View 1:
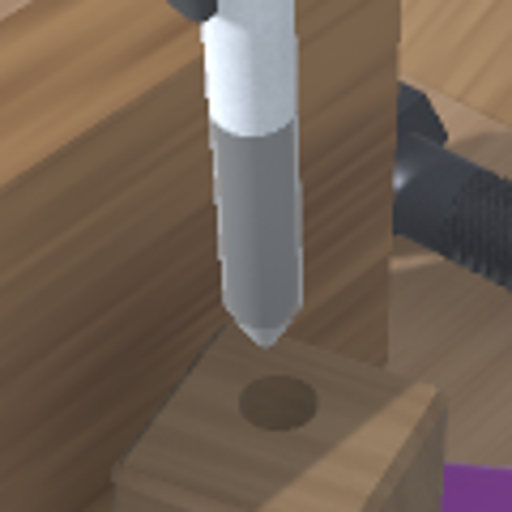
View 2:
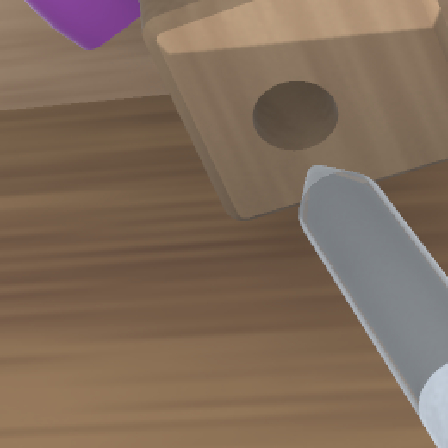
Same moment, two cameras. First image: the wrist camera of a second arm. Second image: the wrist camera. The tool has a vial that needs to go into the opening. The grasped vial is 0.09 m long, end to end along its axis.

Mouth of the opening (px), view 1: [278, 403]
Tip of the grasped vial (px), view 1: [265, 339]
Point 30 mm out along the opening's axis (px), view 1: [278, 222]
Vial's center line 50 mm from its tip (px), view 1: [251, 68]
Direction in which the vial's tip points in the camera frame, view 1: [0.00, 0.51, 0.86]
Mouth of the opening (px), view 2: [295, 116]
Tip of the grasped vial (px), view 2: [317, 174]
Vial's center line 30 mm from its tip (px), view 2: [412, 313]
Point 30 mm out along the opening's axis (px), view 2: [334, 269]
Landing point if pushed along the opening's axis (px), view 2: [303, 123]
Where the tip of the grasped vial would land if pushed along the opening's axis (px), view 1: [266, 402]
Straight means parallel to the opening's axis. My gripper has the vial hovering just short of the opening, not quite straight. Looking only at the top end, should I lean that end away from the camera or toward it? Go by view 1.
Away from the camera.
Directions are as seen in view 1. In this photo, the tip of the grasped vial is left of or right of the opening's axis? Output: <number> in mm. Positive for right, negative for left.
-2
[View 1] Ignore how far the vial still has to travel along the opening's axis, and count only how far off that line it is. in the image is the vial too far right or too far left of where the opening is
too far left
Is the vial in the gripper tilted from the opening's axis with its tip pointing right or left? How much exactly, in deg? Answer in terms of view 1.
Right, 2°
